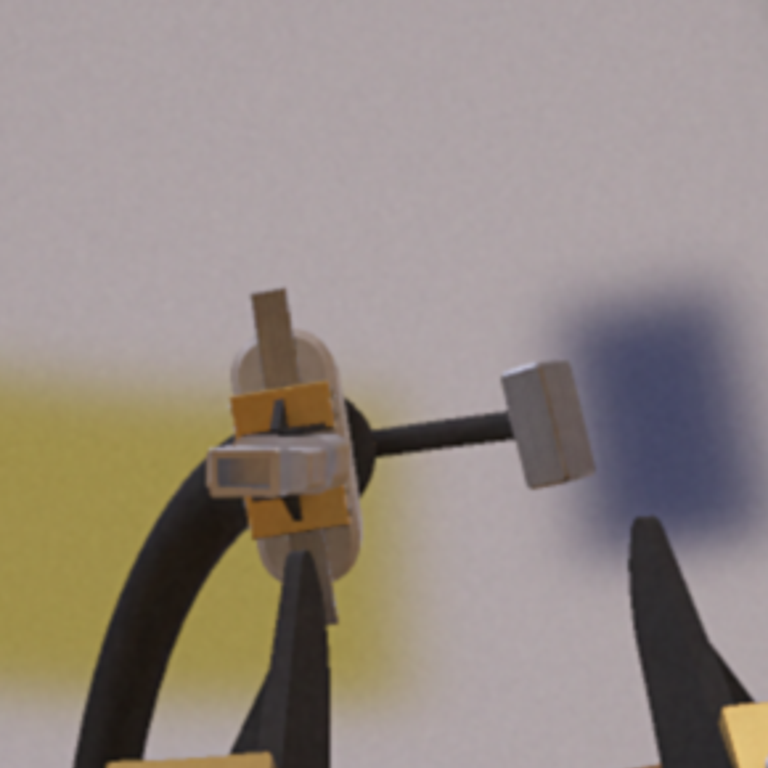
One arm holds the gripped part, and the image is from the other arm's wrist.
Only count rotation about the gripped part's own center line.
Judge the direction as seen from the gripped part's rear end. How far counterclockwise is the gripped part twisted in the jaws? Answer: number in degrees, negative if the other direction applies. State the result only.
9.3
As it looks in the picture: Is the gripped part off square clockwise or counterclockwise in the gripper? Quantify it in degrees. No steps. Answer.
Clockwise, 9.3°
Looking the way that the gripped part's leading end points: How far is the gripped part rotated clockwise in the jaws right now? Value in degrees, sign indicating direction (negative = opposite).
-9.3
